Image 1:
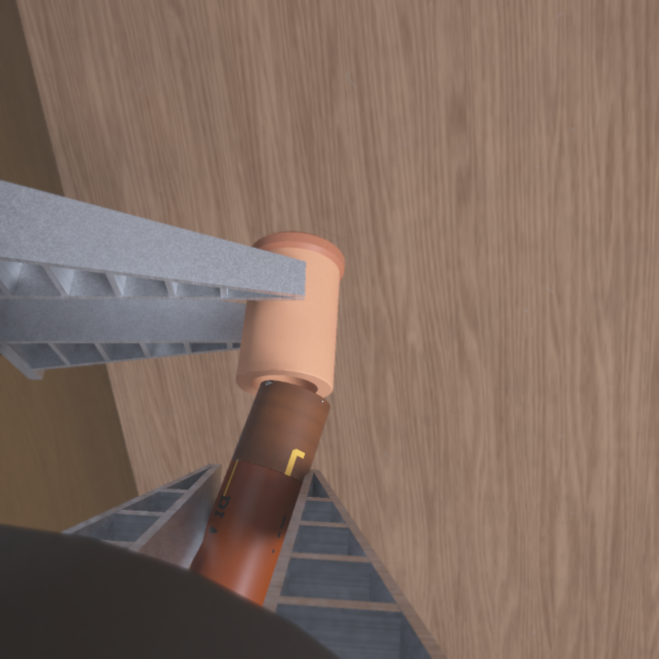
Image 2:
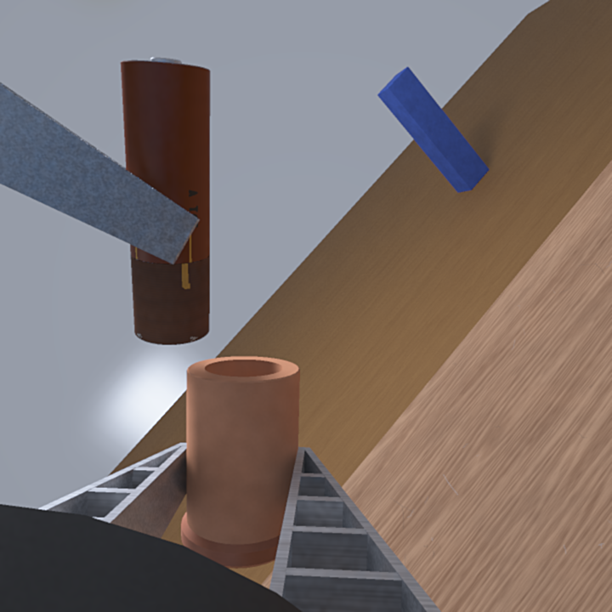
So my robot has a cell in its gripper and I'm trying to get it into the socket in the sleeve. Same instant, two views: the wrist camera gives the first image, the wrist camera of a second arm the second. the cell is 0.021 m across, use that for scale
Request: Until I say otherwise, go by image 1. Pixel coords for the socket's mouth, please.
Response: [284, 387]
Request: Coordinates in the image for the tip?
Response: [295, 394]
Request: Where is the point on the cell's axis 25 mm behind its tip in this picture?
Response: [265, 480]
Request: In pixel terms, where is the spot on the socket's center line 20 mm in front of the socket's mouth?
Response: [278, 448]
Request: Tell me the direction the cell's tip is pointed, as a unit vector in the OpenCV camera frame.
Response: [0.30, -0.87, 0.38]
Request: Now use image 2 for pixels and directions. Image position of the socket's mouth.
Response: [244, 367]
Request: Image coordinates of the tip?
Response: [172, 330]
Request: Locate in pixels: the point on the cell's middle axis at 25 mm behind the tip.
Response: [170, 246]
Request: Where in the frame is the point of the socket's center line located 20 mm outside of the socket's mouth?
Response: [245, 297]
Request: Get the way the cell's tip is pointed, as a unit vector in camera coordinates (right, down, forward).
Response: [-0.07, 0.94, 0.34]
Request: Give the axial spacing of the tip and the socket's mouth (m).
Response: 0.0093
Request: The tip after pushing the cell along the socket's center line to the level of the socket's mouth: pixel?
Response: [172, 362]
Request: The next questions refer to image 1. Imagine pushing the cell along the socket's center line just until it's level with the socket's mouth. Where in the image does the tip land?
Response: [298, 364]
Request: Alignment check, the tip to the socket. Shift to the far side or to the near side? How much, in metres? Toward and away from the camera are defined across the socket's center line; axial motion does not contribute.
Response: 0.0213 m to the far side
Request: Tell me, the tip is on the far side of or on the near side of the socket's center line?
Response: near side
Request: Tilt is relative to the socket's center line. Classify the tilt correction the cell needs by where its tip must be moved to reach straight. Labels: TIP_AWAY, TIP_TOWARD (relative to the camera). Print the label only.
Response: TIP_AWAY
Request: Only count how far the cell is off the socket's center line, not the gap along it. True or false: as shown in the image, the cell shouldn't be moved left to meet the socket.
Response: False
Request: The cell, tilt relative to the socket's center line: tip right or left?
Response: right
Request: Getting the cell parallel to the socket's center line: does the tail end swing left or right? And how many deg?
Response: 14° right
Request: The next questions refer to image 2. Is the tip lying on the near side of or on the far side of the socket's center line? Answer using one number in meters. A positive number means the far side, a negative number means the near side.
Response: 0.0080
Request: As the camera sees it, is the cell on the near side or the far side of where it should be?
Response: the far side
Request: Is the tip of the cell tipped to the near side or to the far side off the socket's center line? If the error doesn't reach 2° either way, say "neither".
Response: far side
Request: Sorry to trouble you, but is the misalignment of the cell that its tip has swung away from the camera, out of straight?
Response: Yes
